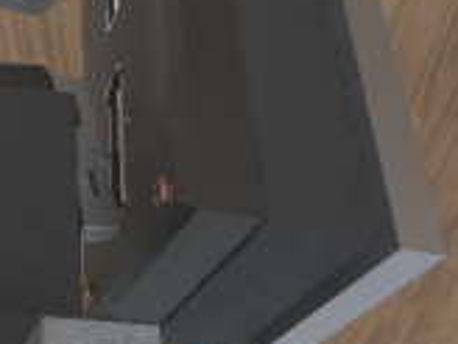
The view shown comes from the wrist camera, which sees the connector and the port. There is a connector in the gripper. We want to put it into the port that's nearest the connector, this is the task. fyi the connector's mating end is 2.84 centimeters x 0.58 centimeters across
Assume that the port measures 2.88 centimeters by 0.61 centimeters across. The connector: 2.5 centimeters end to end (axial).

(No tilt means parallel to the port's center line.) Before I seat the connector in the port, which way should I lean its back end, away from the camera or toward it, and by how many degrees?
Away from the camera, by 12 degrees.

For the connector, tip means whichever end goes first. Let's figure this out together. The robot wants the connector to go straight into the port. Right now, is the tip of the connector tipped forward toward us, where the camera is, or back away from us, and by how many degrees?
Back away from us, 12 degrees.

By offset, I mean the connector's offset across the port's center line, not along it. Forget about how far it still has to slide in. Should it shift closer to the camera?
No

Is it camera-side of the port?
Yes.

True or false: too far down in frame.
True

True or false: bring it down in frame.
False

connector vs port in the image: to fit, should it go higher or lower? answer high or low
high

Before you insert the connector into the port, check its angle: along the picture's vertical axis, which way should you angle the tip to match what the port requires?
Down
